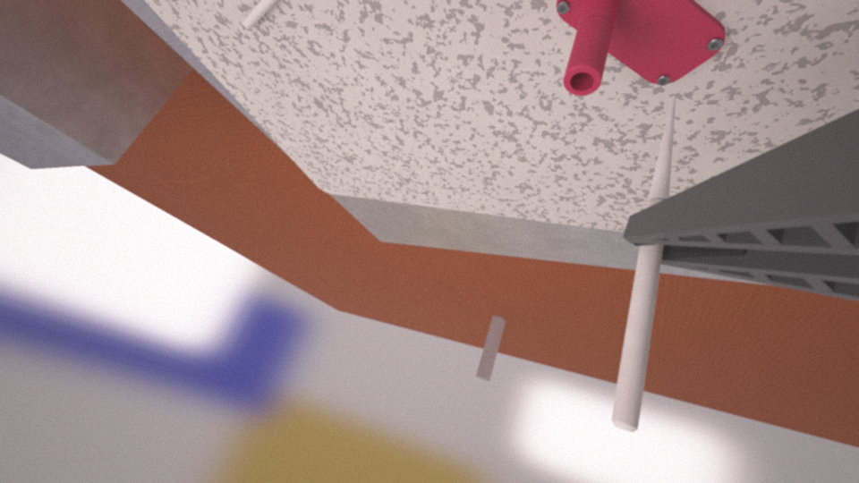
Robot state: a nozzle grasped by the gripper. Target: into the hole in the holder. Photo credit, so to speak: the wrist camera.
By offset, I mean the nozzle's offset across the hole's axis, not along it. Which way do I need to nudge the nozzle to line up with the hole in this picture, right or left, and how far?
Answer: Left, 33 mm
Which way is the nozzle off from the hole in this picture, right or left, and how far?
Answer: Right, 33 mm
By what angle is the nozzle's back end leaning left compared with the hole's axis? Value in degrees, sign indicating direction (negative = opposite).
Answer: 1
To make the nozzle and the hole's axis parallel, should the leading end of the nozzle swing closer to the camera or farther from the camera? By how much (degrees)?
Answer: 1° closer
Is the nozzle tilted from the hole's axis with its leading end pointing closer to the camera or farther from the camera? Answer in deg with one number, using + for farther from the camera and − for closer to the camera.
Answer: 1
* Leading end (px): [674, 96]
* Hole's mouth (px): [581, 82]
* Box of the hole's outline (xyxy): [569, 72, 593, 91]
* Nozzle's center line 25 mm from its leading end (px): [666, 148]
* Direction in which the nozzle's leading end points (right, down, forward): [0.36, -0.85, 0.38]
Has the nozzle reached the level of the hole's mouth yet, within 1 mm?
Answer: No
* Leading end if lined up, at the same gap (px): [580, 88]
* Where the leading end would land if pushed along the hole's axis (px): [674, 89]
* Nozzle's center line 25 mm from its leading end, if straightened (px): [667, 149]
